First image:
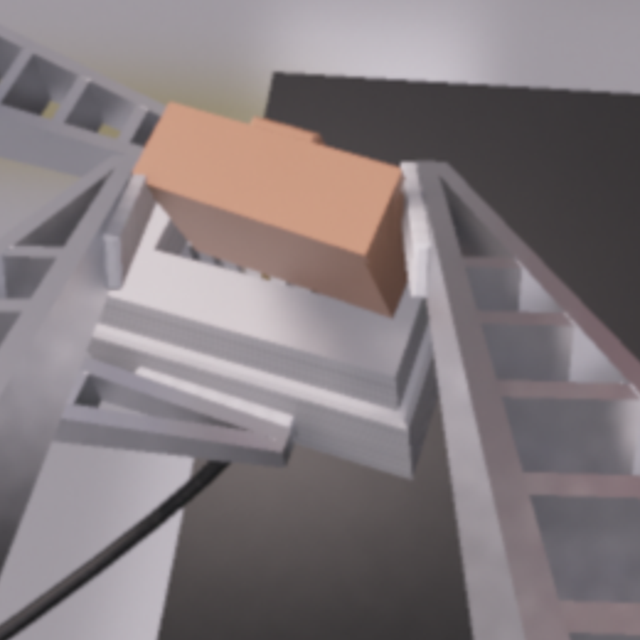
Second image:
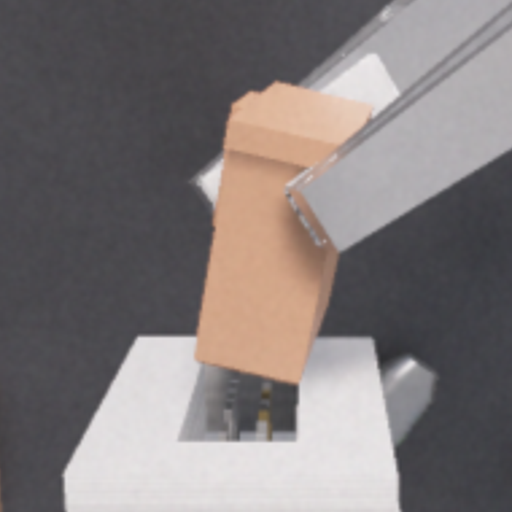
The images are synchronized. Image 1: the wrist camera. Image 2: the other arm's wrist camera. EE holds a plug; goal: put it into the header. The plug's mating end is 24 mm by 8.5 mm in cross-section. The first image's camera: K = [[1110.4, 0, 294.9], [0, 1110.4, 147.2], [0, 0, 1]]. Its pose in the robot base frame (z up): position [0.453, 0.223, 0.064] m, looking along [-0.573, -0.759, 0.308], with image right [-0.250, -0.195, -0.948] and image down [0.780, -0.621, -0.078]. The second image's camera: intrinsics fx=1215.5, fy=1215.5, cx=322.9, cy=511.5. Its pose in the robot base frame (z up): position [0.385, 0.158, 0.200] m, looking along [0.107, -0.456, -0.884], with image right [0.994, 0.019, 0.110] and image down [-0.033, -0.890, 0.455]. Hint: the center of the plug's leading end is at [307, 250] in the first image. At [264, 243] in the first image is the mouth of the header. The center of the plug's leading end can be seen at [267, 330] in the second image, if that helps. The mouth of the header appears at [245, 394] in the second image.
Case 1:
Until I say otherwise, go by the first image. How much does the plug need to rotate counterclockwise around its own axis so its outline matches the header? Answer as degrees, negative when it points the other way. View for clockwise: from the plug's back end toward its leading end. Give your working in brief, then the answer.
Across its leading end, its midline runs from [291, 284] to [322, 216]
Matched to the header, that would run from [295, 285] to [319, 215]
So it's rolled about 6° clockwise
So: 6
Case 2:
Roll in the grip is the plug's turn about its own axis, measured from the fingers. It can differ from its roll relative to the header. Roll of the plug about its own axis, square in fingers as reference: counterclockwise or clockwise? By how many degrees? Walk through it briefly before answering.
Across its leading end, its midline runs from [291, 284] to [322, 216]
Square in the fingers, that would run from [306, 286] to [308, 214]
So it's rolled about 23° clockwise
So: Clockwise, 23 deg
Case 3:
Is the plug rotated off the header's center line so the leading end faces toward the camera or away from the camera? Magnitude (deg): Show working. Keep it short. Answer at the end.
Leading end at [307, 250]
10 mm back along its center line: [284, 211]
If it were straight, that would be at [297, 197]
The difference has a component of 10.3 px toward the camera
At about 7.98 px/mm, that's 10.3 / 7.98 = 1.3 mm
Its back end leans asin(1.3 / 10) = 7° that way, so its leading end points away from the camera
So: Away, 7 deg
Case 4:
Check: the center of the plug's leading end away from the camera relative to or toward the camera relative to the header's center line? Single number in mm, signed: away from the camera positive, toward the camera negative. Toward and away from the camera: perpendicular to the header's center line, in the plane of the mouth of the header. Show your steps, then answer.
The first image: leading end at [307, 250], header at [264, 243]
The second image: leading end at [267, 330], header at [245, 394]
Let g be the gap along the axis, d the offset away from the first image's camera, and s the offset to the right in the first image
s ≈ 4.5 mm
In the first image it looks -1.8 mm out along the axis: 0.56 g + 0.83 d - 0.03 s = -1.8
In the second image it looks 5.5 mm out along the axis: 0.96 g - 0.14 d + 0.25 s = 5.5
Solving: g = 3.9 mm, d = -4.6 mm
So: -4.6
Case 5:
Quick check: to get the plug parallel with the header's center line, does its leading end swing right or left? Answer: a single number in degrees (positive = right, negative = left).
-9
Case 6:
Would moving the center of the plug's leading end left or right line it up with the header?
Left
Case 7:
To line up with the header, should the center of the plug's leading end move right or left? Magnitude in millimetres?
Left, 4.5 mm
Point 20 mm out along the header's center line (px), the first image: [237, 135]
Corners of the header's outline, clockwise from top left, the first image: [184, 189], [378, 237], [352, 303], [153, 249]
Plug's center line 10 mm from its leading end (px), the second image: [289, 217]
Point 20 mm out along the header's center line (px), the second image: [241, 144]
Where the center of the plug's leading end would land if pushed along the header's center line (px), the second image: [267, 373]
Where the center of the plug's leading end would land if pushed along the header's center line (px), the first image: [311, 268]
